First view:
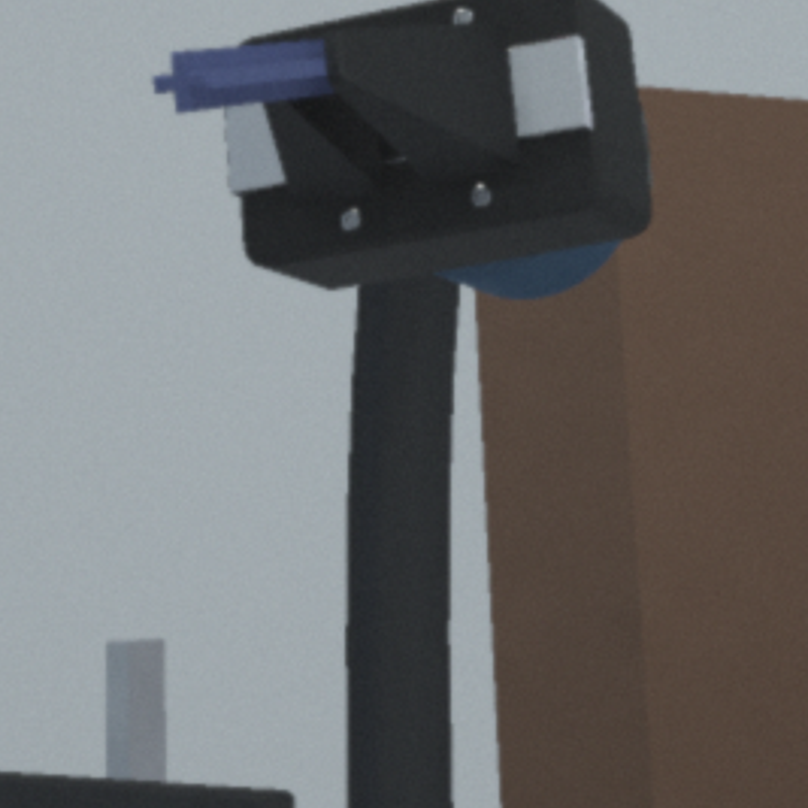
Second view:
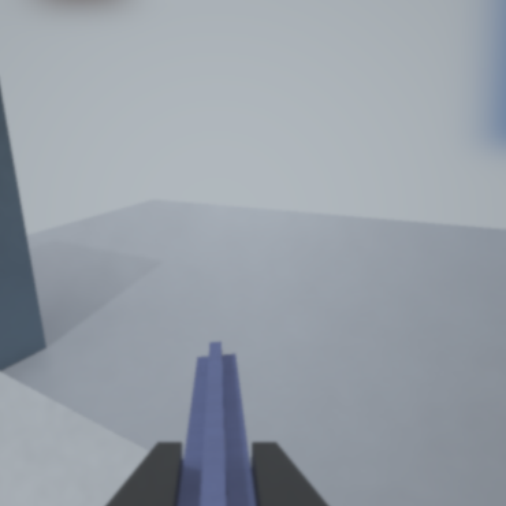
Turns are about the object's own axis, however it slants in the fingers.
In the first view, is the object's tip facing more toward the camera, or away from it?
Toward

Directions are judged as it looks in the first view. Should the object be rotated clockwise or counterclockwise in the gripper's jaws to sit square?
Counterclockwise

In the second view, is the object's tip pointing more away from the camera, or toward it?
Away
